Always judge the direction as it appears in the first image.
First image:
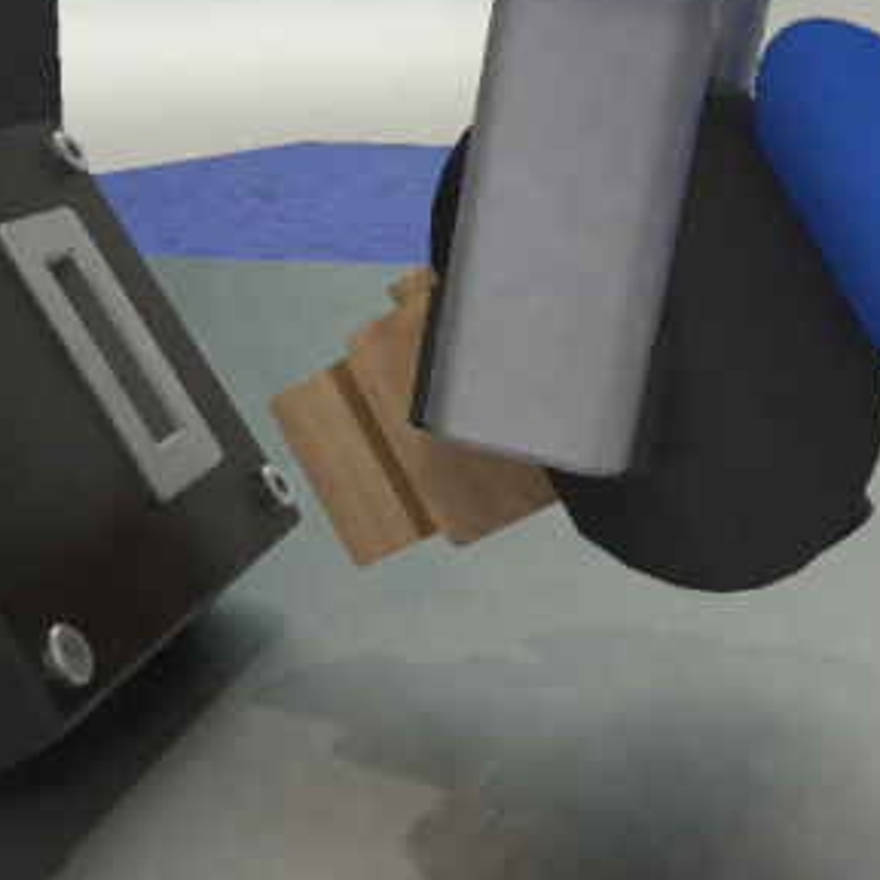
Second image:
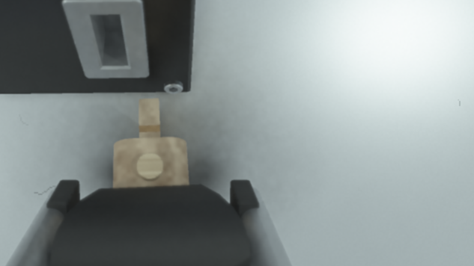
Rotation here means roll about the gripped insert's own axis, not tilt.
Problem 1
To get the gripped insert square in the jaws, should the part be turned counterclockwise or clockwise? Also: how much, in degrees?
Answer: 1° counterclockwise
